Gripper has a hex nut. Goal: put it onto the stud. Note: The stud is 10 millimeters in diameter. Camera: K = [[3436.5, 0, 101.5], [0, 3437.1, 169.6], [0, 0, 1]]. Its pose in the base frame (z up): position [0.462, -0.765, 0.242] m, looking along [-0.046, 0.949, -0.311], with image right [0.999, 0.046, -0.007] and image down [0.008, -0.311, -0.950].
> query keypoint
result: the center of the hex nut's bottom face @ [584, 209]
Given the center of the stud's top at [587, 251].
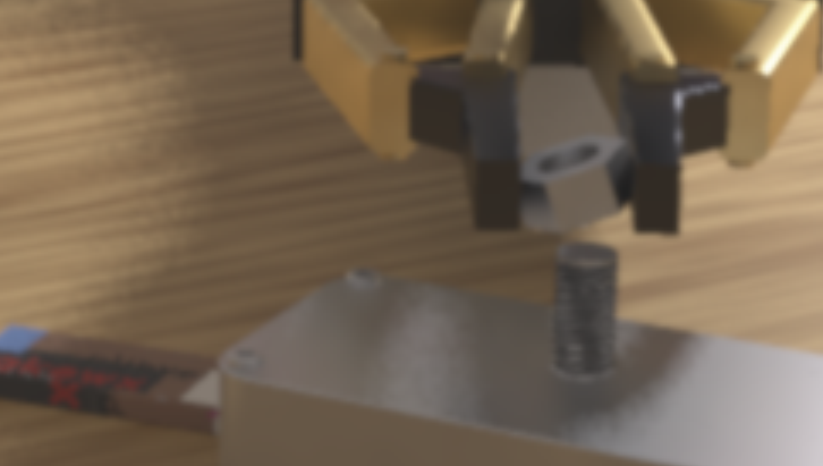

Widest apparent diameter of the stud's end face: 63 px
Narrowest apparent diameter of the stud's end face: 21 px
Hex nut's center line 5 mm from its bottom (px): [574, 179]
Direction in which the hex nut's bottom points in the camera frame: [0.33, 0.91, 0.26]
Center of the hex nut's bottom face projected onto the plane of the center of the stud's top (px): [582, 247]
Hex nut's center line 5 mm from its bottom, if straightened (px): [585, 178]

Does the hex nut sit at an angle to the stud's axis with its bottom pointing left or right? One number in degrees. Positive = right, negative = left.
+19

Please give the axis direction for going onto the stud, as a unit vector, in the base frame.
[0.00, 0.00, -1.00]

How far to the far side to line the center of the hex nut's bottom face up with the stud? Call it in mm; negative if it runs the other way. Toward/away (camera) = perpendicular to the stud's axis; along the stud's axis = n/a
-2

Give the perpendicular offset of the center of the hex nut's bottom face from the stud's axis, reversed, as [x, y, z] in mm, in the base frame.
[0.6, -1.6, 0.0]

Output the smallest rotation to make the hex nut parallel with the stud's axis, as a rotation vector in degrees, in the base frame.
[1, 19, 0]

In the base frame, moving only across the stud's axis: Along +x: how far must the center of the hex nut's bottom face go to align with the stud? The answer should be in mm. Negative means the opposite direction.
+1
